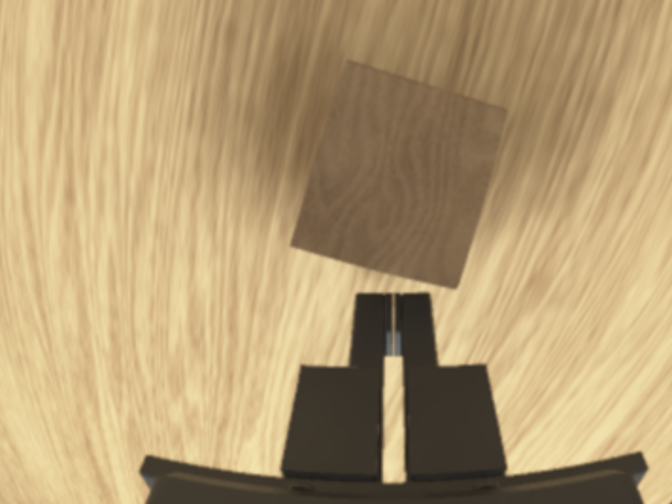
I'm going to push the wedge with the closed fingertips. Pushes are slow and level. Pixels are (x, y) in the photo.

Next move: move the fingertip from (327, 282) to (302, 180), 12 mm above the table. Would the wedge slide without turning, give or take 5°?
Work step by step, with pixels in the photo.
In the photo, it goes mostly up.
The center of mass is at (394, 190). Projected to the push's height, it's at (394, 195).
The push's line passes left of the center of mass.
Pushing up, left of the center of mass, turns it clockwise.
Answer: No
